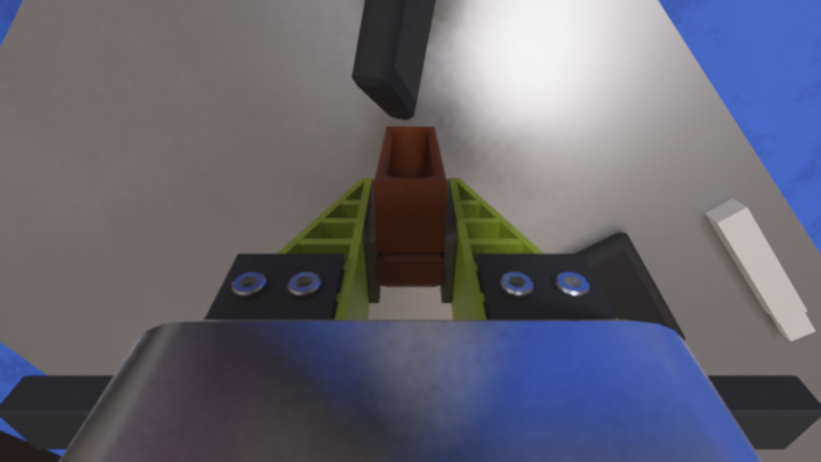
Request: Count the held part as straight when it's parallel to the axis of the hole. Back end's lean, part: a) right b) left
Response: a

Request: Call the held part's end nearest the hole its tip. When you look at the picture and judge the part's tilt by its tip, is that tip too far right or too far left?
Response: The tip is too far left.

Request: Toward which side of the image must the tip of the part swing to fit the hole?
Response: Right

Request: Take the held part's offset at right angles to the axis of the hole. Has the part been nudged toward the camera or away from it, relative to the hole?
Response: Away from it

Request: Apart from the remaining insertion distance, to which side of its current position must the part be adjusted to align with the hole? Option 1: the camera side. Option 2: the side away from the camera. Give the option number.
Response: 1

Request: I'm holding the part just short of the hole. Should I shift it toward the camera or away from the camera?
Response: I should shift it toward the camera.

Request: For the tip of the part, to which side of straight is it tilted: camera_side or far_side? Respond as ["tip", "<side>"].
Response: ["tip", "camera_side"]

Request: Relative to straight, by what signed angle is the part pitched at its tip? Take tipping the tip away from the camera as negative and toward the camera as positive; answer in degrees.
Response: +21°

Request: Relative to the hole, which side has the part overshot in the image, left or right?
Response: Left

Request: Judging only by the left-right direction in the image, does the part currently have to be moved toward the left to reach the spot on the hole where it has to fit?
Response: No
